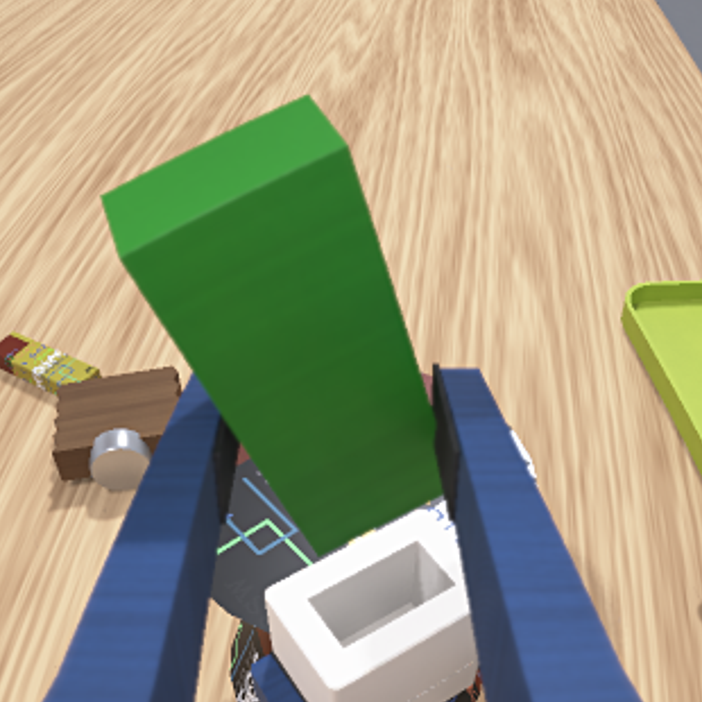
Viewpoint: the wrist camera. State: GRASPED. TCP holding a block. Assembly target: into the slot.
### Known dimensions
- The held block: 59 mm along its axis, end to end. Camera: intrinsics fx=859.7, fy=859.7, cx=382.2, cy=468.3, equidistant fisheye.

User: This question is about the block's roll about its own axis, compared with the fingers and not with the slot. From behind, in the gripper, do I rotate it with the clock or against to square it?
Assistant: with
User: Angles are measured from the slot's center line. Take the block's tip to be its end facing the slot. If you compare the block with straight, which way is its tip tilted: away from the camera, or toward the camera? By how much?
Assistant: Away from the camera, 11.3 degrees
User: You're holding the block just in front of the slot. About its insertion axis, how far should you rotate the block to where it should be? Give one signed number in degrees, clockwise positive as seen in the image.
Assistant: -11.4°
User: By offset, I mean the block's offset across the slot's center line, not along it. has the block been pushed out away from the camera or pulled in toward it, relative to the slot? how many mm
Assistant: pulled in toward the camera, 0.9 mm
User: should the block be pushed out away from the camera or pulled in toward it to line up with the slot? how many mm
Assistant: pushed out away from the camera, 0.9 mm
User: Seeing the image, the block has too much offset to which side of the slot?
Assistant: The left
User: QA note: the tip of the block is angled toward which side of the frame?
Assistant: Right
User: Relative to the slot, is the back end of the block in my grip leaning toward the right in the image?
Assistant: No
